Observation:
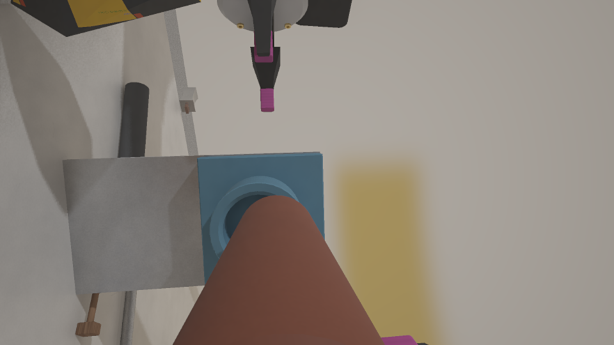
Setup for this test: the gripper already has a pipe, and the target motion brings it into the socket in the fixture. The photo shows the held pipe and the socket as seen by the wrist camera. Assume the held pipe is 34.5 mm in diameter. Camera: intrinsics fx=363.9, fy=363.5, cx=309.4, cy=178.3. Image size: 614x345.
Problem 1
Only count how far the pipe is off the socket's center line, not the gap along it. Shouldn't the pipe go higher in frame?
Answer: No
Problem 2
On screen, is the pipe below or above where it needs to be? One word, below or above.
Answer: above
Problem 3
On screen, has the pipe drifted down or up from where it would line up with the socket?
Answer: Up
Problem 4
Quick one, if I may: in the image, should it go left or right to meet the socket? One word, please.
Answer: left
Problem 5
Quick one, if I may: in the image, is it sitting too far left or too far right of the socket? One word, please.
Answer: right
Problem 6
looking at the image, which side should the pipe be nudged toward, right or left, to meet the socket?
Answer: left
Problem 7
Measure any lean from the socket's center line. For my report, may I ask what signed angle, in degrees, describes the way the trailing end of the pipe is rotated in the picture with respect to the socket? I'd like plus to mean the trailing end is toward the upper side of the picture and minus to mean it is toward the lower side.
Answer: +2°
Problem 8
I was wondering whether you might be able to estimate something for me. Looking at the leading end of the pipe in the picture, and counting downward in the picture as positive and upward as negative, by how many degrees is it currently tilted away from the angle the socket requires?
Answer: +2°
